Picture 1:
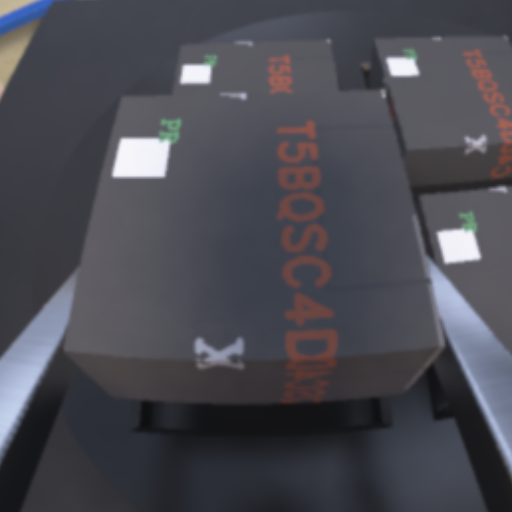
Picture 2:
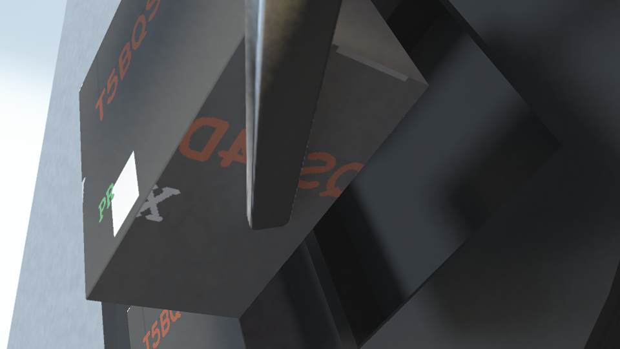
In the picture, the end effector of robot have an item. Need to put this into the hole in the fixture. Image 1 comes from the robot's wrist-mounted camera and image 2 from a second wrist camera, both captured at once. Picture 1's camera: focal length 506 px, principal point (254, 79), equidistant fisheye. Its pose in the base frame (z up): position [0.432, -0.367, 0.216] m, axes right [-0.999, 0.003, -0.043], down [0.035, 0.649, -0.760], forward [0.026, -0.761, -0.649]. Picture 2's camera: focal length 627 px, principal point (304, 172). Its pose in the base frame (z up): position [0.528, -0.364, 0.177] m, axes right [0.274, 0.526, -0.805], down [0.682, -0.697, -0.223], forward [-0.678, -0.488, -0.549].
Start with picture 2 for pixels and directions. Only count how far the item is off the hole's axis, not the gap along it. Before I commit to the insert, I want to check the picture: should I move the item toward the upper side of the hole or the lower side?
Move it toward the lower side in the picture.
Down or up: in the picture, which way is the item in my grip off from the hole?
up
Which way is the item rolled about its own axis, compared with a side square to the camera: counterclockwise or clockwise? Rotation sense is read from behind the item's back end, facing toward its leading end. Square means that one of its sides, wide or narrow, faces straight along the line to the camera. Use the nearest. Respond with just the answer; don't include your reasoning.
Clockwise
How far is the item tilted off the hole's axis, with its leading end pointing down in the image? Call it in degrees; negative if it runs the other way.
0
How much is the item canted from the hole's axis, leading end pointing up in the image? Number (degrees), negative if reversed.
0
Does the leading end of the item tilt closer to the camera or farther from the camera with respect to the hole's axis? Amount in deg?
1° closer
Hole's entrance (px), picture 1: (259, 320)
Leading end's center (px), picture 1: (256, 278)
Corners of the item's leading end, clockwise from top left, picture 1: (145, 179), (367, 174), (403, 393), (112, 397)
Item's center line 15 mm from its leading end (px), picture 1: (254, 243)
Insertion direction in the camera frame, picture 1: [0.04, 0.76, 0.65]
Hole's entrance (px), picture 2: (382, 151)
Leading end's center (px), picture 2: (281, 111)
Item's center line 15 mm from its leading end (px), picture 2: (212, 88)
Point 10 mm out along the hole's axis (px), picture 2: (347, 140)
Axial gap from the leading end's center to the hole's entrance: 2.74 cm
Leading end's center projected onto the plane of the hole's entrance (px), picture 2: (385, 146)
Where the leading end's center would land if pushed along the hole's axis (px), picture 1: (260, 324)
